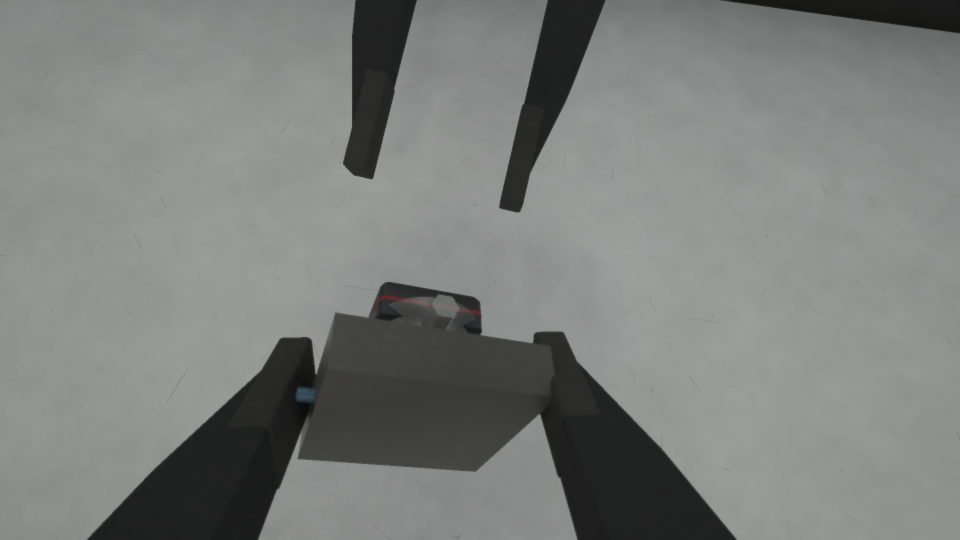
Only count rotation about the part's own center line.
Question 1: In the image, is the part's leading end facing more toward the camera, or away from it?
Away

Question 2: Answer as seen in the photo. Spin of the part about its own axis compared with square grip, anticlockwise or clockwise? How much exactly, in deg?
Clockwise, 18°

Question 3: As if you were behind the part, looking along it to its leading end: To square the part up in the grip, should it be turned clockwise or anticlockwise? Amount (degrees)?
Anticlockwise, 18°
